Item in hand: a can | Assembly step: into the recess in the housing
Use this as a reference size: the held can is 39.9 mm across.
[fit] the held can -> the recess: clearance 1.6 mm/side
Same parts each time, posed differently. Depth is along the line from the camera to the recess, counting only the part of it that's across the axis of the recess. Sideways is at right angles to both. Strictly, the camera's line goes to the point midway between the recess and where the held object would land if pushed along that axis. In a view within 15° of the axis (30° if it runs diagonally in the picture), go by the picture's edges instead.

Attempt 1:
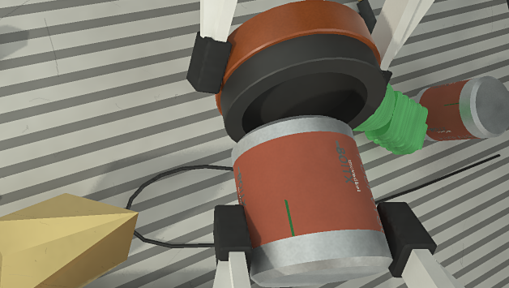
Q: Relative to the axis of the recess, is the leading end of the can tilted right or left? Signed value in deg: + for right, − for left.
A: 2

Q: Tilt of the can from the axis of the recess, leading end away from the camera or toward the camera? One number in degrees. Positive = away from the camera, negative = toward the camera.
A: -4

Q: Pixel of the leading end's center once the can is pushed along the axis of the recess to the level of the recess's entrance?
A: (282, 117)

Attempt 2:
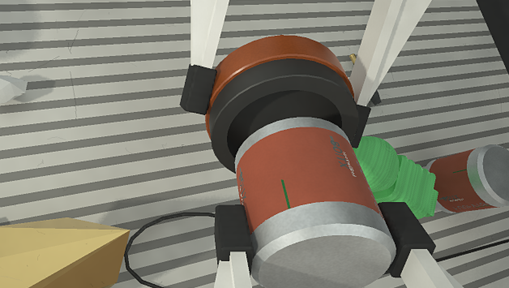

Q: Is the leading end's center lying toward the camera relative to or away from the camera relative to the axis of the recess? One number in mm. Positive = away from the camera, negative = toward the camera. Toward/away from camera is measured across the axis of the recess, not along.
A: -1.3

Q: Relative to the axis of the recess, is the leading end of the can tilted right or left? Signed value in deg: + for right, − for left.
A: 0

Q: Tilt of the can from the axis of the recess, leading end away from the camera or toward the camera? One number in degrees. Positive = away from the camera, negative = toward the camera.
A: 0

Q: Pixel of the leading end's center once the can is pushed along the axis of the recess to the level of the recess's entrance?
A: (283, 132)

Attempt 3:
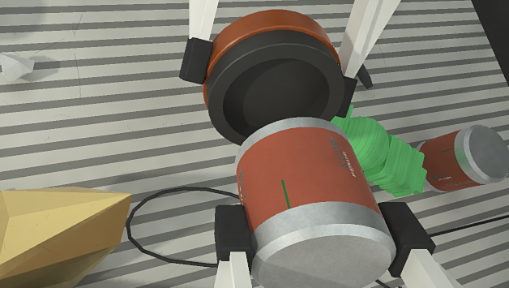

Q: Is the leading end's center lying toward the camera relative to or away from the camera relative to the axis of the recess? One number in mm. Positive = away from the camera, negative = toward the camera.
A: 0.0

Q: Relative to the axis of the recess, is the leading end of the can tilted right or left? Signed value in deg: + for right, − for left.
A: 0

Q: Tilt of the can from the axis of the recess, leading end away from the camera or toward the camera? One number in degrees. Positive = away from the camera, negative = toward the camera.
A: 0

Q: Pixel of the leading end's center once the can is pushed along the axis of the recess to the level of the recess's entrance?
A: (275, 103)

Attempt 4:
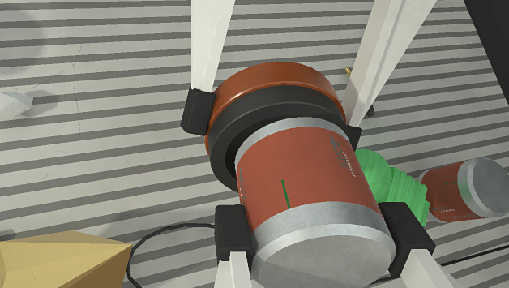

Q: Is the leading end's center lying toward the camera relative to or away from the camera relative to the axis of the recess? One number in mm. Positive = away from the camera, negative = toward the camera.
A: -12.3

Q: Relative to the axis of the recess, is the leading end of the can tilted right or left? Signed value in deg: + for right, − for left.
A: 0

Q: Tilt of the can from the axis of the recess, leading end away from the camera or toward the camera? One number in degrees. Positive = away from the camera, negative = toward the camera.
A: 0

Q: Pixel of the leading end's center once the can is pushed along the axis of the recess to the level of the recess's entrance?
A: (283, 132)

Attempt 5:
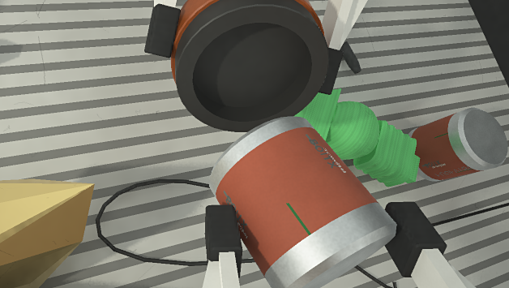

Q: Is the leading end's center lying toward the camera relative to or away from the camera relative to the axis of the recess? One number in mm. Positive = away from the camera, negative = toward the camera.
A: 13.5

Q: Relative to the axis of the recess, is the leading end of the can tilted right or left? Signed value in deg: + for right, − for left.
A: -20

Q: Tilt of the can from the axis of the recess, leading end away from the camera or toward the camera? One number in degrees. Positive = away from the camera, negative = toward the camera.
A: -18

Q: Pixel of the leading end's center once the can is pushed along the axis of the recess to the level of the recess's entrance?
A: (245, 107)

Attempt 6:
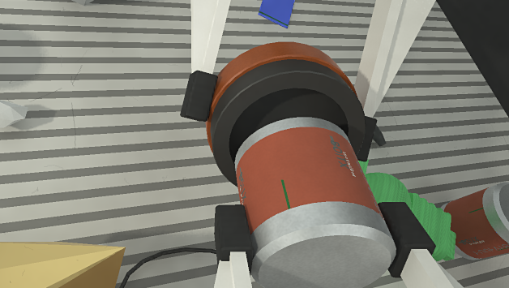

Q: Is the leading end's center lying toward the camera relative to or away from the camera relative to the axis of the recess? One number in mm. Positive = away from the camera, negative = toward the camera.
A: 2.2

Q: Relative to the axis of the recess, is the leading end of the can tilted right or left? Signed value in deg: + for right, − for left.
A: 4

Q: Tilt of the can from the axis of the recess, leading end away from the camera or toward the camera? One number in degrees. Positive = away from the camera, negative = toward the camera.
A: -10

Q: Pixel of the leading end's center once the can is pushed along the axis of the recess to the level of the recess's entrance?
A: (286, 147)
